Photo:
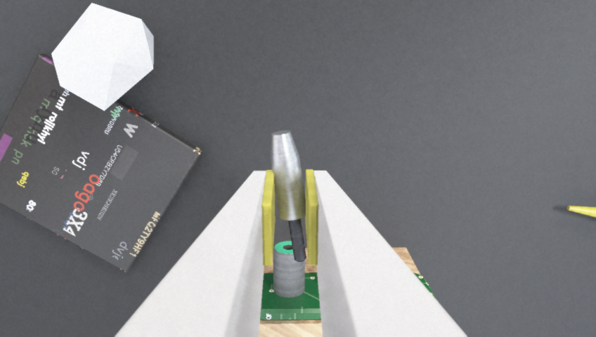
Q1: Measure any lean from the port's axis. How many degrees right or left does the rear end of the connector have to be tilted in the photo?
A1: 8° right.
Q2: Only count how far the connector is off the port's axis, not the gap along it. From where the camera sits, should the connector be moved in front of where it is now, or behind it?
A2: behind
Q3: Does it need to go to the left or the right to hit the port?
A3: left
